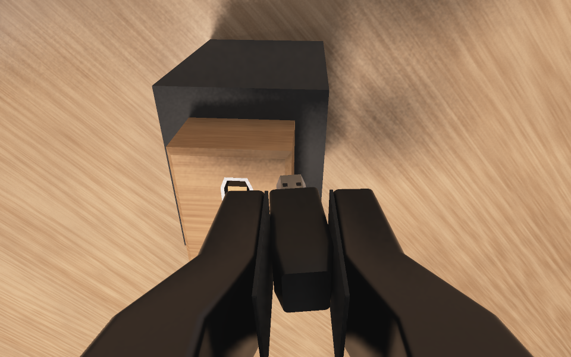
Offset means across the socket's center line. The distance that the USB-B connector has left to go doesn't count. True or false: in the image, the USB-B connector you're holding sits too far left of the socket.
False

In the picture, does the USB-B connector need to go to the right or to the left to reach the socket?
It needs to go to the left.

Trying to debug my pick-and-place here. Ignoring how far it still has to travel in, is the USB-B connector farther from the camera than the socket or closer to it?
Closer

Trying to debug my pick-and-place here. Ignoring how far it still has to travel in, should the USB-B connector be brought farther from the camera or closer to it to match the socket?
Farther

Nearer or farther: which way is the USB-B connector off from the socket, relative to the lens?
Nearer

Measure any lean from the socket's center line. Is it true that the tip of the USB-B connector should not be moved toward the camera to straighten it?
No

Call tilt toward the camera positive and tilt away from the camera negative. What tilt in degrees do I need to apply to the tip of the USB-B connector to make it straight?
+6°

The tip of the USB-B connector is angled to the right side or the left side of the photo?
It is angled to the left side.

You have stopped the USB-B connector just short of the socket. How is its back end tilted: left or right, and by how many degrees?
Right, 6°

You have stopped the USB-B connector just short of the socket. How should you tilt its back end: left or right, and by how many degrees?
Left, 6°
